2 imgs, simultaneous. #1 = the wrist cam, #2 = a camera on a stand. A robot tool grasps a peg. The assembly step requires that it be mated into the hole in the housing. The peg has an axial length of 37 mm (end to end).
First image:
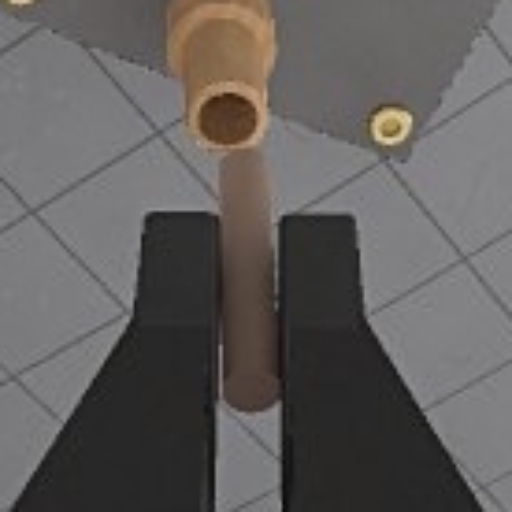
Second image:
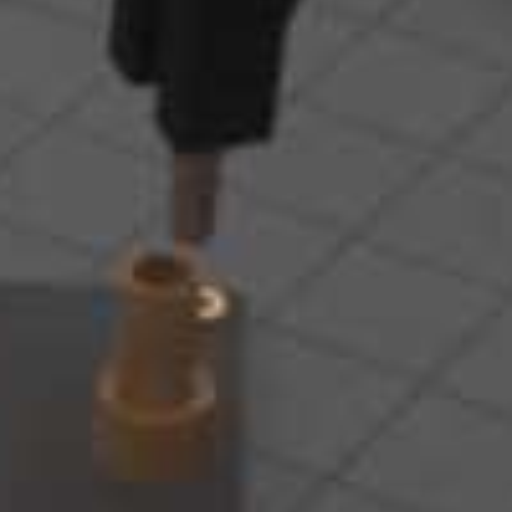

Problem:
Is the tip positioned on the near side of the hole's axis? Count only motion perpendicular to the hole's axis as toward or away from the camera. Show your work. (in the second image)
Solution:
The second image: tip at (190, 230), hole at (160, 272)
The first image: tip at (244, 168), hole at (227, 119)
Let g be the gap along the axis, d the offset away from the second image's camera, and s the offset to the right in the second image
s ≈ 3.1 mm
In the second image it looks 4.9 mm out along the axis: 0.82 g + 0.58 d = 4.9
In the first image it looks 1.4 mm across the axis (right is positive): 0.88 d - 0.48 s = 1.4
Solving: g = 3.7 mm, d = 3.3 mm
Answer: No
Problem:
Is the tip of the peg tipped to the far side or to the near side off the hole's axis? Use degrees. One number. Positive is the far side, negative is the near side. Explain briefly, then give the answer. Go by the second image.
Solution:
Tip at (190, 230)
10 mm back along its center line: (196, 158)
If it were straight, that would be at (193, 157)
The difference has a component of 1.3 px to the near side
At about 4.95 px/mm, that's 1.3 / 4.95 = 0.3 mm
Its rear end leans asin(0.3 / 10) = 2° that way, so its tip points to the far side
Answer: 2
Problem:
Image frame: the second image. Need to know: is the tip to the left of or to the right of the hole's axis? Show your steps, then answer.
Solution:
Tip at (190, 230), hole at (160, 272)
Gap along the axis ≈ 3.7 mm
Pushed straight in, it lands at (189, 257)
Its miss has a component of 27.5 px right
Scale that way ≈ 8.8 px/mm
Offset = 27.5 / 8.8 = 3.1 mm
Answer: Right
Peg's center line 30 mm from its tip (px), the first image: (249, 342)
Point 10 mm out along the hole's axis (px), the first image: (231, 167)
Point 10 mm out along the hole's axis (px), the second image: (164, 199)
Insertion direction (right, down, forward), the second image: [0.00, 0.84, 0.54]
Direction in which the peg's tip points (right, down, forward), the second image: [-0.03, 0.82, 0.57]
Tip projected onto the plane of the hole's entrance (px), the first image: (242, 150)
